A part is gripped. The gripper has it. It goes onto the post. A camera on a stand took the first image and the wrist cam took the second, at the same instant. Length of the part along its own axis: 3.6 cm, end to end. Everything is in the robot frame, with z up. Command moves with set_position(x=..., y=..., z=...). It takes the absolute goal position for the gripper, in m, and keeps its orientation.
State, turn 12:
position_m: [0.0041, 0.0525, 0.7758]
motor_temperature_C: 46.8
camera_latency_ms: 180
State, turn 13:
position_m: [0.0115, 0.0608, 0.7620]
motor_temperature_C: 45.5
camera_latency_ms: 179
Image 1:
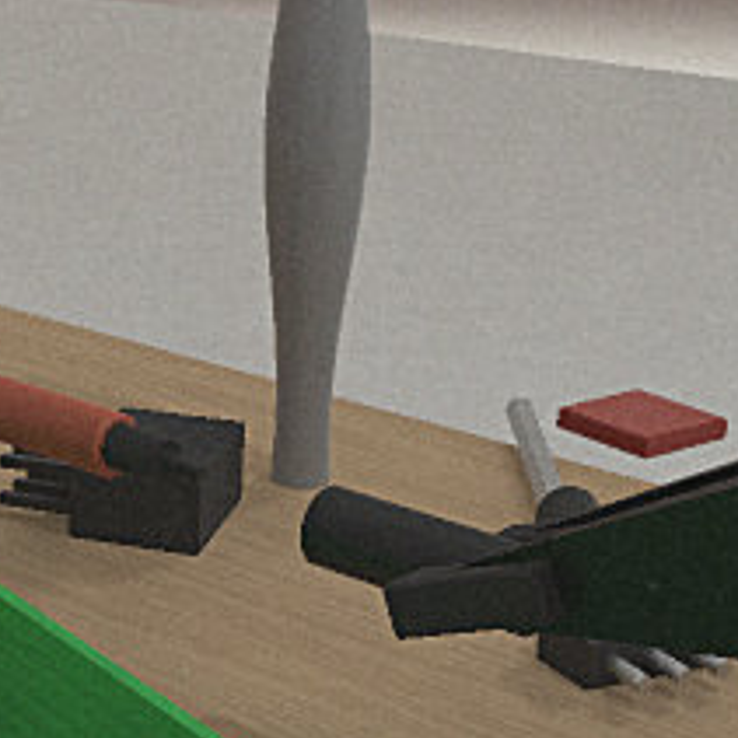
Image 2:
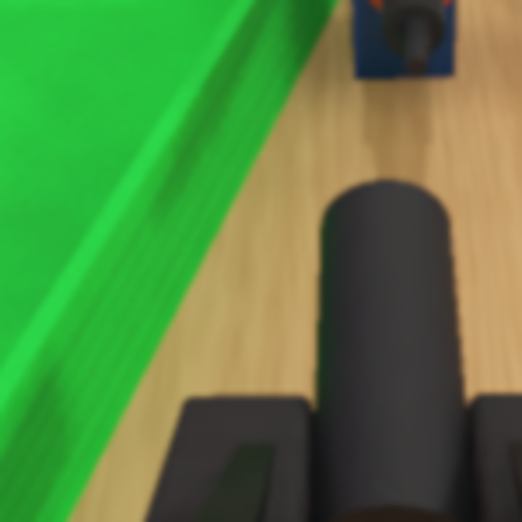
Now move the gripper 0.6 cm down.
set_position(x=0.0115, y=0.0608, z=0.7560)
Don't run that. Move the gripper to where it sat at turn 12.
set_position(x=0.0041, y=0.0525, z=0.7758)
